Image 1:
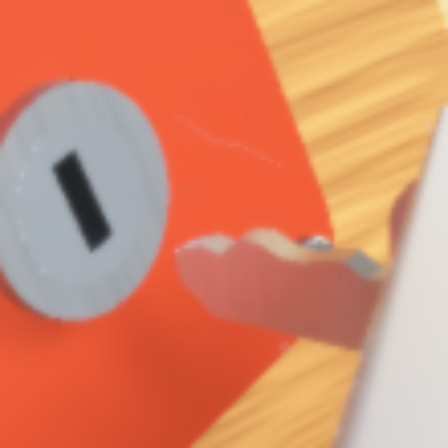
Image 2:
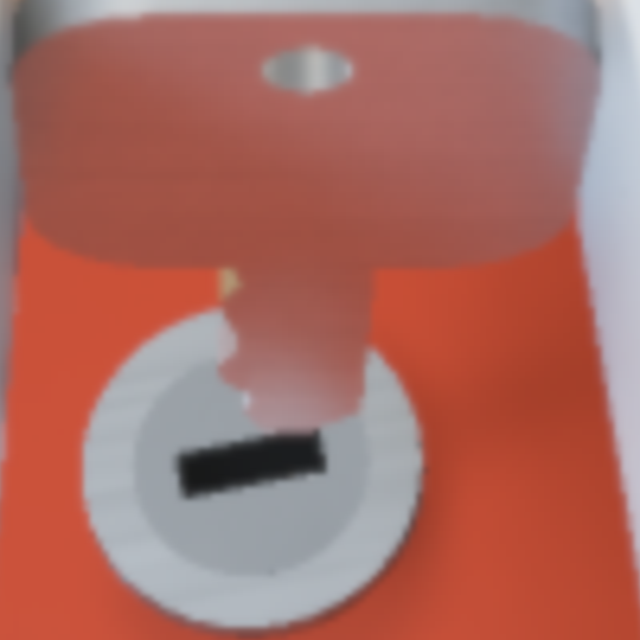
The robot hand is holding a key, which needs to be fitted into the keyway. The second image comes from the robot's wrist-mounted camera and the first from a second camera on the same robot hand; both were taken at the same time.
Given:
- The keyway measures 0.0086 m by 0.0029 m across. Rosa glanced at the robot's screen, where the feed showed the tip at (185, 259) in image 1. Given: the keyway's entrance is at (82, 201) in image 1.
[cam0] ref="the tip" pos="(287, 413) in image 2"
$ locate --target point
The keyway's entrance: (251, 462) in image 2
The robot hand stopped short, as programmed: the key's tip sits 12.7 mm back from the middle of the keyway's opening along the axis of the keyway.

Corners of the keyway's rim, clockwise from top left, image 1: (50, 167), (74, 148), (113, 234), (90, 254)
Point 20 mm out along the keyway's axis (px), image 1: (259, 222)
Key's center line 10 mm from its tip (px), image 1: (282, 282)
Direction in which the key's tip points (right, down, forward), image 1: [-0.83, -0.20, 0.52]
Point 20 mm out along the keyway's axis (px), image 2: (218, 333)
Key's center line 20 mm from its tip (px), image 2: (295, 260)
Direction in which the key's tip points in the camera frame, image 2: [0.00, 0.46, 0.89]
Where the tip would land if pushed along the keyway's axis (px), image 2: (304, 491)
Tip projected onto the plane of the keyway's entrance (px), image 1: (75, 244)

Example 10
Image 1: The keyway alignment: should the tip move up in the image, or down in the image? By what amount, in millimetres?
3.6 mm up

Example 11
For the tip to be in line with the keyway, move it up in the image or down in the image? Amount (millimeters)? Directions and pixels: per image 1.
3.6 mm up

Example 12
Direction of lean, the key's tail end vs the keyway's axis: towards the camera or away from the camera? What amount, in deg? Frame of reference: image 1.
4 degrees away

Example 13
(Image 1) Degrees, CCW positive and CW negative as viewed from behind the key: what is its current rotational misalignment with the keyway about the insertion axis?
-10°

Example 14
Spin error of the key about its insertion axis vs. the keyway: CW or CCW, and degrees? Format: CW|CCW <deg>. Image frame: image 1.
CW 10

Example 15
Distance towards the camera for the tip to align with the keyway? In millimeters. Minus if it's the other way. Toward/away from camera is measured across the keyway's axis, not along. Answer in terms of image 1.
-0.1

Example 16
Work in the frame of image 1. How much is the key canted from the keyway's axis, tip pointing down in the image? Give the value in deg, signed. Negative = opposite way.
-4

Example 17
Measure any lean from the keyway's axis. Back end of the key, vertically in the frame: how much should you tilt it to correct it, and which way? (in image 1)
4°, up
